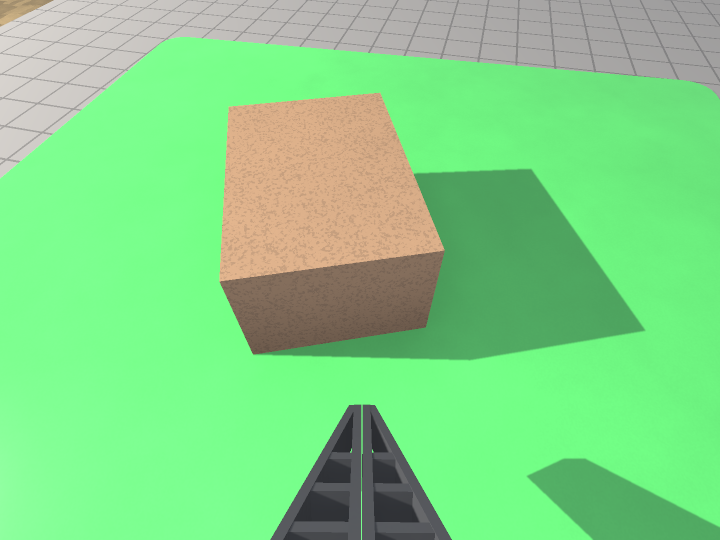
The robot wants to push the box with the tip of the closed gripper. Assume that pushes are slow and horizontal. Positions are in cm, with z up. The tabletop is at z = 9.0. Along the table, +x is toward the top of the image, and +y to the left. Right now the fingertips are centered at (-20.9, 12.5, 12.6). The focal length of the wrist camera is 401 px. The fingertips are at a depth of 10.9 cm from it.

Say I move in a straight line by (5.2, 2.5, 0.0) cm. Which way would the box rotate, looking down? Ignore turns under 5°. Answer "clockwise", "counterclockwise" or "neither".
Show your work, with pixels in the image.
The push goes from (362, 420) to (290, 271).
In the image, it goes mostly up.
The center of mass is at (322, 211). Projected to the push's height, it's at (320, 190).
The push's line passes left of the center of mass.
Pushing up, left of the center of mass, turns it clockwise.
Answer: clockwise
